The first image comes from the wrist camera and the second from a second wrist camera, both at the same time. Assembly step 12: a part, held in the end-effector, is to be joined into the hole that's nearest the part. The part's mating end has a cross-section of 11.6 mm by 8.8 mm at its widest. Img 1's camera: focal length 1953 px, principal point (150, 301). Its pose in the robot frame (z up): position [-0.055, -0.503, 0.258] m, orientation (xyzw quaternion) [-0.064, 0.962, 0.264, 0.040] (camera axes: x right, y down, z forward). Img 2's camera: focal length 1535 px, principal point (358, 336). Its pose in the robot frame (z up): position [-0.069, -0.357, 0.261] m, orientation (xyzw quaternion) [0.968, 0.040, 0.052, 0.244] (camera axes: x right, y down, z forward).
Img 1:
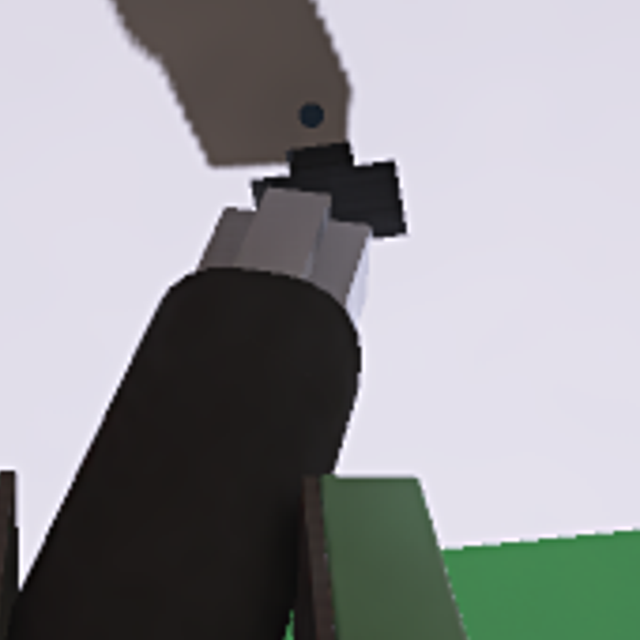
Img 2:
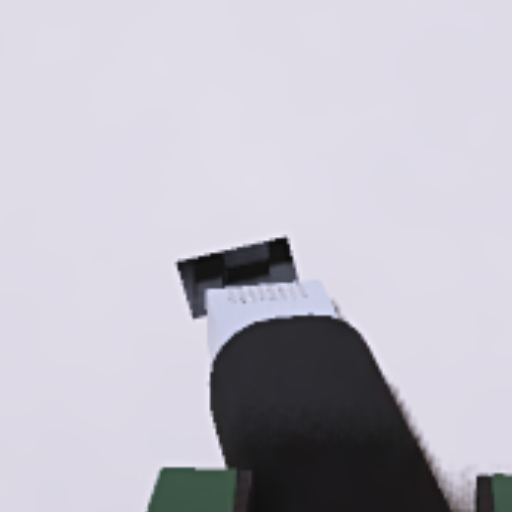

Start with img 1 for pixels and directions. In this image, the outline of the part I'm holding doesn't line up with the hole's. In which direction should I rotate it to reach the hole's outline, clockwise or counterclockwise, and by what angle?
Counterclockwise, 13°.
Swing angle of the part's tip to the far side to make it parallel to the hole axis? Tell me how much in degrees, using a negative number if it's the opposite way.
2
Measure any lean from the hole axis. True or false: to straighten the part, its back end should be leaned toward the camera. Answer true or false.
true
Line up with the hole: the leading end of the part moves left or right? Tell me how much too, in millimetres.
Right, 2.3 mm
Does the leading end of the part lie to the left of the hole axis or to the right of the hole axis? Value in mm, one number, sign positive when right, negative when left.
-2.3
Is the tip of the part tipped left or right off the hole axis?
Right
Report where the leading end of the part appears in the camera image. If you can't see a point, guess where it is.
(296, 251)
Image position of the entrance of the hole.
(328, 207)
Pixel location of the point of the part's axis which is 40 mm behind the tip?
(174, 566)
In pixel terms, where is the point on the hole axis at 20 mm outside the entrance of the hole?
(320, 333)
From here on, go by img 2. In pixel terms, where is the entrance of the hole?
(239, 278)
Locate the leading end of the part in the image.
(263, 313)
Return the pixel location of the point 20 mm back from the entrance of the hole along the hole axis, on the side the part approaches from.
(242, 373)
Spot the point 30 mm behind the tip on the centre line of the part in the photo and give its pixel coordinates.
(323, 468)
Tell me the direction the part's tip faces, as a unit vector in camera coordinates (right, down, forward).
[-0.22, -0.45, 0.87]
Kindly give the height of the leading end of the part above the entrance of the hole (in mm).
7.9 mm
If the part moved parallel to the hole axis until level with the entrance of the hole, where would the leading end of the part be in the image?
(261, 278)
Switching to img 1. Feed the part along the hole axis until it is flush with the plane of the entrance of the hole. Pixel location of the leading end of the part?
(300, 204)
